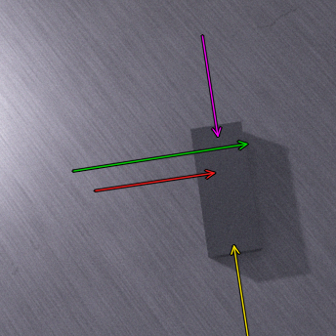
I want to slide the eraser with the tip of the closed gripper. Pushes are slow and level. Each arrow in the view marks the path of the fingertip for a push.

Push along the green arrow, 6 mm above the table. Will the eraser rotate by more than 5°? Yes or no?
Yes
